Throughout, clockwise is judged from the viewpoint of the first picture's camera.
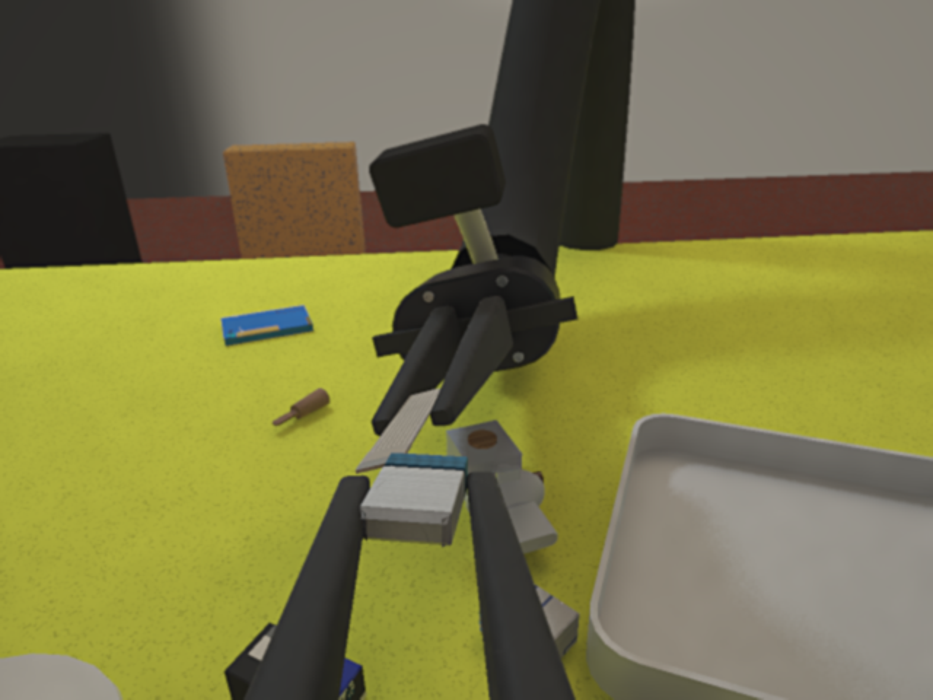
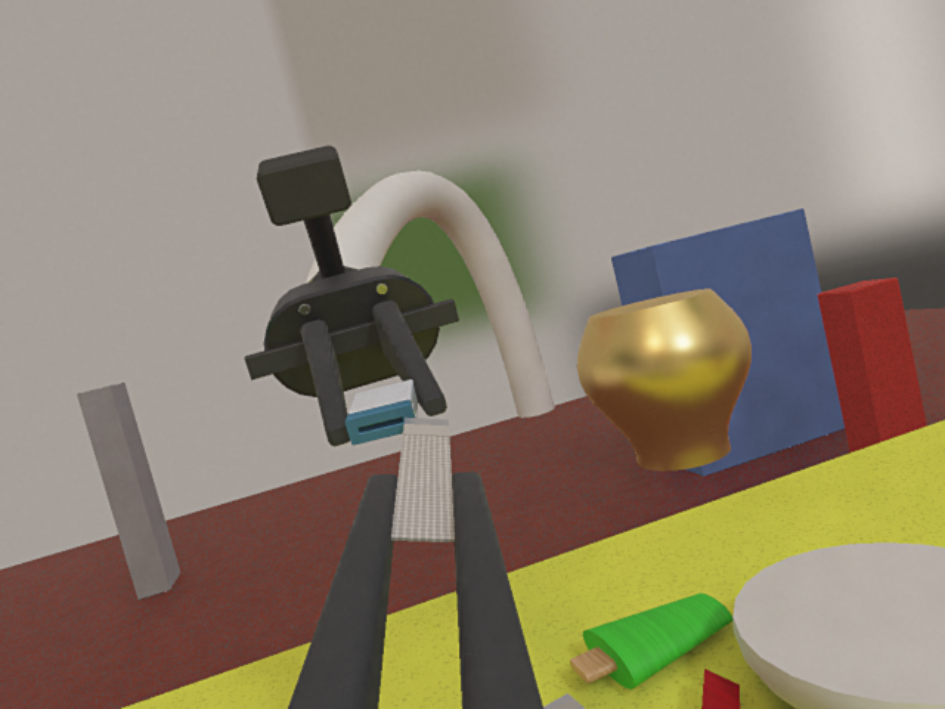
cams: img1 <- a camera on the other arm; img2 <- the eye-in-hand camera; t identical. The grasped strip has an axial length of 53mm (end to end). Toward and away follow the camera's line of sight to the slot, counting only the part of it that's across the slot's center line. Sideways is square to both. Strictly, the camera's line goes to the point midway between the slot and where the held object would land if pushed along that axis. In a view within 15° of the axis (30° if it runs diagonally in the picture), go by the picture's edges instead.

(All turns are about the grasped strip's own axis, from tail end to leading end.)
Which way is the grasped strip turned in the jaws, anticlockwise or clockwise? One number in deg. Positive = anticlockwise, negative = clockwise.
+4
